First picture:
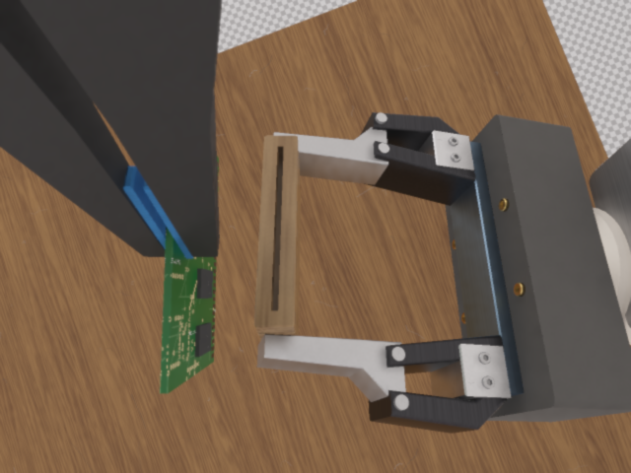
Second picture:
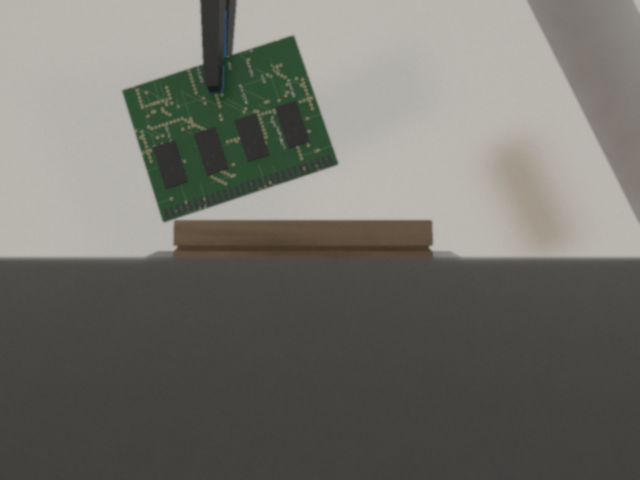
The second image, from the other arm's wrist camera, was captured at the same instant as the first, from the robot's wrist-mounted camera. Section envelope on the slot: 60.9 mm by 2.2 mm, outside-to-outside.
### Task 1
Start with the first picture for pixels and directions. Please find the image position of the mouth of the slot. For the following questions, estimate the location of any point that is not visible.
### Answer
(277, 222)

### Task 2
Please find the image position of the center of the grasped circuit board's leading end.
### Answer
(213, 257)

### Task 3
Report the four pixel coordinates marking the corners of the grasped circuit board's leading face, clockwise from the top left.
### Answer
(213, 161), (219, 161), (214, 358), (208, 358)

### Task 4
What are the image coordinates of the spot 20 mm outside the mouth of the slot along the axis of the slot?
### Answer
(273, 191)

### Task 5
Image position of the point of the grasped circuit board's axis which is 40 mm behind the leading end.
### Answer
(177, 244)

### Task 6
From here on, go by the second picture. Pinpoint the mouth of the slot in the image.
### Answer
(303, 222)

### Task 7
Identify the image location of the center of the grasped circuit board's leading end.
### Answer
(251, 193)

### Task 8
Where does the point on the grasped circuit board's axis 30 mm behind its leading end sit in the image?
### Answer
(223, 108)

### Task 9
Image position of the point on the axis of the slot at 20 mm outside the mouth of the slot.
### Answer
(303, 153)

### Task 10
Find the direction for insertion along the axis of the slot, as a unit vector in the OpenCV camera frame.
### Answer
[0.00, 1.00, -0.09]

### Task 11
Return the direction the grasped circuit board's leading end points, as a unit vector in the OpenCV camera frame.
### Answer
[0.32, 0.95, -0.07]

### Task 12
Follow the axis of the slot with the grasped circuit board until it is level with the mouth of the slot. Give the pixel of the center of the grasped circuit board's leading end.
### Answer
(251, 228)

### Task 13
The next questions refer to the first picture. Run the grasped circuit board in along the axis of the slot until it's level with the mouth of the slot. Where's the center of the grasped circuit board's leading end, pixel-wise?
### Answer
(220, 271)

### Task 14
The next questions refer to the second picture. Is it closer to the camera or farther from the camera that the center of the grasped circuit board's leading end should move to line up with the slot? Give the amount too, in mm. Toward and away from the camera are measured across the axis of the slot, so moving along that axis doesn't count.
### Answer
closer, 19.1 mm

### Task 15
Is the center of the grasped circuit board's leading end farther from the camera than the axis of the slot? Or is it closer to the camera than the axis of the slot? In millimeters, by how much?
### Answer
farther, 19.1 mm

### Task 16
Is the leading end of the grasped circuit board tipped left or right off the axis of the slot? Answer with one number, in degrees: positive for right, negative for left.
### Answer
18.6
